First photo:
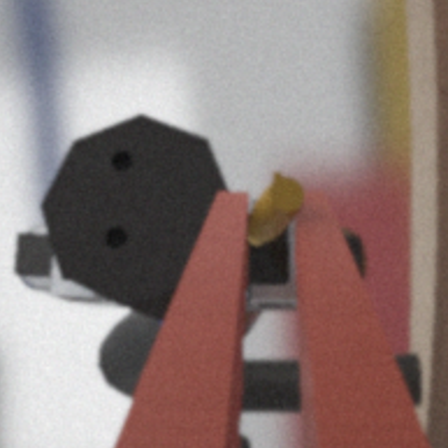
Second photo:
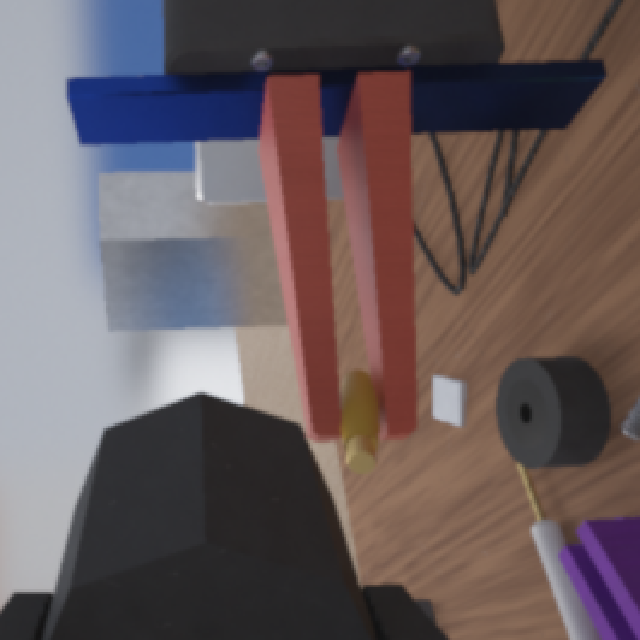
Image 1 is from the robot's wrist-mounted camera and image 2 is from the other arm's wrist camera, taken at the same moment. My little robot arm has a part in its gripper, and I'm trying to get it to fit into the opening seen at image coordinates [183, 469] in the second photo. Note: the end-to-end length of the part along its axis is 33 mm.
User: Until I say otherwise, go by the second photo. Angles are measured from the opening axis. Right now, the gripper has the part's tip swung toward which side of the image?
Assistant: Left

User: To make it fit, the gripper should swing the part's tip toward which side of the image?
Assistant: Right

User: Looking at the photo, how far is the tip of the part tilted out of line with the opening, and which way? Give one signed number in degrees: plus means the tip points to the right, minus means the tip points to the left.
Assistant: -11°

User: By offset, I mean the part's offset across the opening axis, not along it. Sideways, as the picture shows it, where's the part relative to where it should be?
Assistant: Too far right
